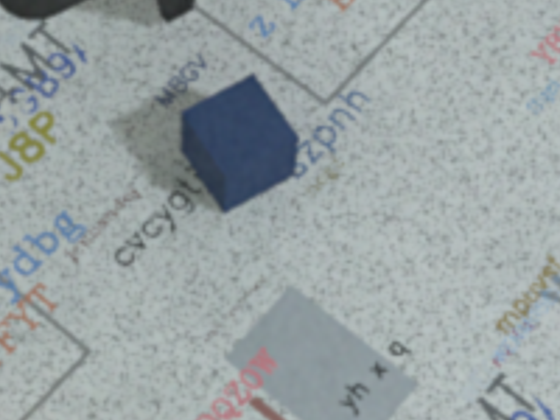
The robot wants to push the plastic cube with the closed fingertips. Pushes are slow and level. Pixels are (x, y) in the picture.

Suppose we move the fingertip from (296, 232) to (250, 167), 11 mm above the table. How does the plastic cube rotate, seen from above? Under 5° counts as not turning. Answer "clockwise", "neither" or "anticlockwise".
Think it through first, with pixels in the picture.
In the picture, it goes mostly up.
The center of mass is at (238, 144).
The push's line passes through the center of mass.
Pushing up, through the center of mass, slides it with almost no turn.
Answer: neither
